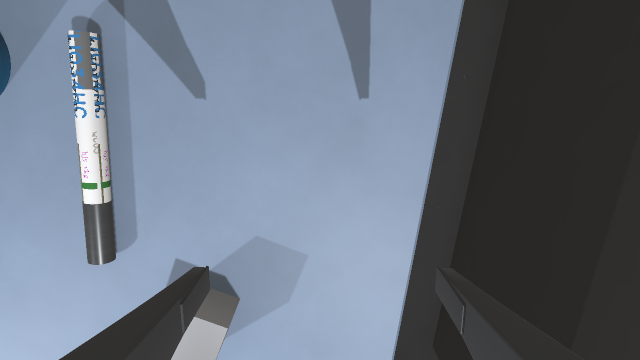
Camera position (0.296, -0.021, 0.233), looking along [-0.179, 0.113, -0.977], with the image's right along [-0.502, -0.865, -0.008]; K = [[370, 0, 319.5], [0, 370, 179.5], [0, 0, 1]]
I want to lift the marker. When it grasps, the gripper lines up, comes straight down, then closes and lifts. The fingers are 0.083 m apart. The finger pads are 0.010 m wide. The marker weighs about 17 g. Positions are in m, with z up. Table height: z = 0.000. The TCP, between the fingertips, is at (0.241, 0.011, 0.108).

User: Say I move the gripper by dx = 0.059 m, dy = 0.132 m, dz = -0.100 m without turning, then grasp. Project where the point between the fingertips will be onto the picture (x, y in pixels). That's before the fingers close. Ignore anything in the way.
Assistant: (98, 225)

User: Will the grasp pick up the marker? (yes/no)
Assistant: yes

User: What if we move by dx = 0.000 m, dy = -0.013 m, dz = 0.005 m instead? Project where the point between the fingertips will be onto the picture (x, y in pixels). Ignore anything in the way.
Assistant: (353, 268)

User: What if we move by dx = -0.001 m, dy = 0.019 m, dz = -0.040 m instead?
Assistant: (289, 259)

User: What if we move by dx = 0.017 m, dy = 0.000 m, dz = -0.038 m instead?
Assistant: (304, 210)

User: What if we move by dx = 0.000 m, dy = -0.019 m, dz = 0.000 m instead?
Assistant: (367, 254)

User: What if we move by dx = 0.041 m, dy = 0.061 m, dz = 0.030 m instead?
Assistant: (66, 311)

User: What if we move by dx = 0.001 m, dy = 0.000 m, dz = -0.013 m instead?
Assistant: (320, 260)

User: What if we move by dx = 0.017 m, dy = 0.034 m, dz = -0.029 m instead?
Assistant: (238, 252)

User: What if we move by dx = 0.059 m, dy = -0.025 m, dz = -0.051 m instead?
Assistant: (305, 101)
